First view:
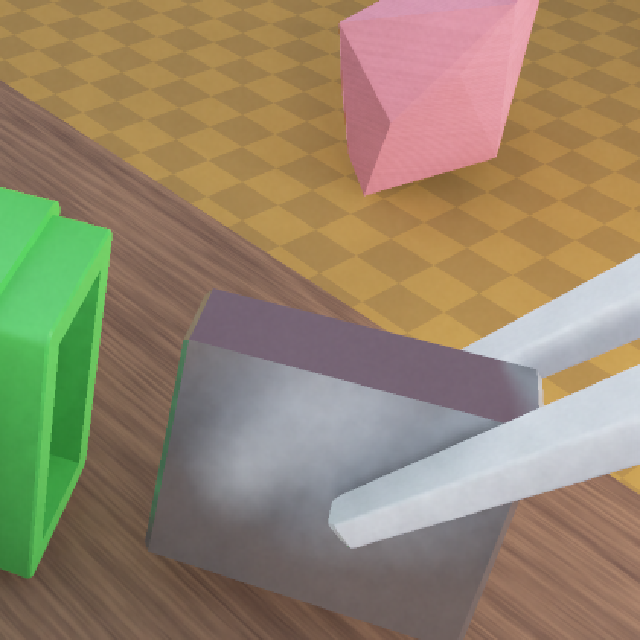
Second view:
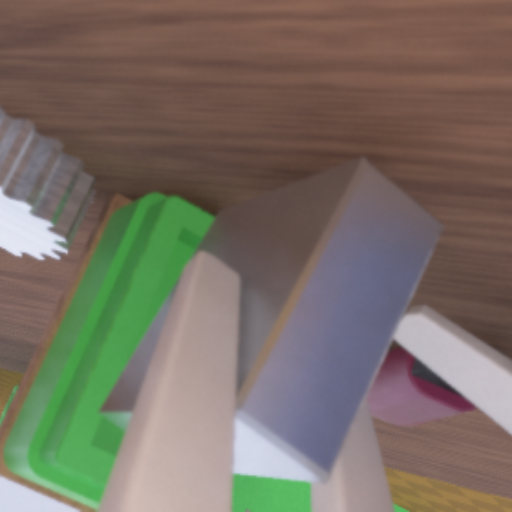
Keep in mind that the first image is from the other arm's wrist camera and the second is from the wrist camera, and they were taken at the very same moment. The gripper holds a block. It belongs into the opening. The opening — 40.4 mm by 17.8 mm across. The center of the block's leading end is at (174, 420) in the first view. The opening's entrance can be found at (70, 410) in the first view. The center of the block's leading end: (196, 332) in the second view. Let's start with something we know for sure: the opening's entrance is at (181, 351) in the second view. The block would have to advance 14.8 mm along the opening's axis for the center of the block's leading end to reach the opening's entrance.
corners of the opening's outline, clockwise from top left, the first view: (100, 269), (79, 463), (41, 541), (59, 344)
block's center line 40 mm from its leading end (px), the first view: (456, 502)
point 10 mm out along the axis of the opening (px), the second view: (206, 348)
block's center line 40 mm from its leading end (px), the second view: (326, 313)
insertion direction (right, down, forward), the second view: [-0.49, 0.28, 0.82]
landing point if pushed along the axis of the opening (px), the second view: (160, 338)
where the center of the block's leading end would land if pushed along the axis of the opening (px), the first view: (80, 392)
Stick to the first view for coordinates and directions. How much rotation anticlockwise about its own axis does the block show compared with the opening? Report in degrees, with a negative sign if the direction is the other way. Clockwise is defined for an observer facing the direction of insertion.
-9
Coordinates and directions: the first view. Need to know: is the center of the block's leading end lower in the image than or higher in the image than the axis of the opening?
higher
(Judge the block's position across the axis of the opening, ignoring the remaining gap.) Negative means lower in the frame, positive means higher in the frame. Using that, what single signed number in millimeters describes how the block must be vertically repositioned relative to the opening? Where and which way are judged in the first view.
-3.0 mm
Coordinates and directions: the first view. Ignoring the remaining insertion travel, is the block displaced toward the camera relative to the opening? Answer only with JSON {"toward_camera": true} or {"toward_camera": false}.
{"toward_camera": false}
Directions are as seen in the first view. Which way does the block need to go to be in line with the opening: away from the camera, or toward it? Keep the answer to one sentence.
It needs to go toward the camera.
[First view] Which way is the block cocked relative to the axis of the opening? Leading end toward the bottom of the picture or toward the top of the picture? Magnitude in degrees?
down, 1 deg
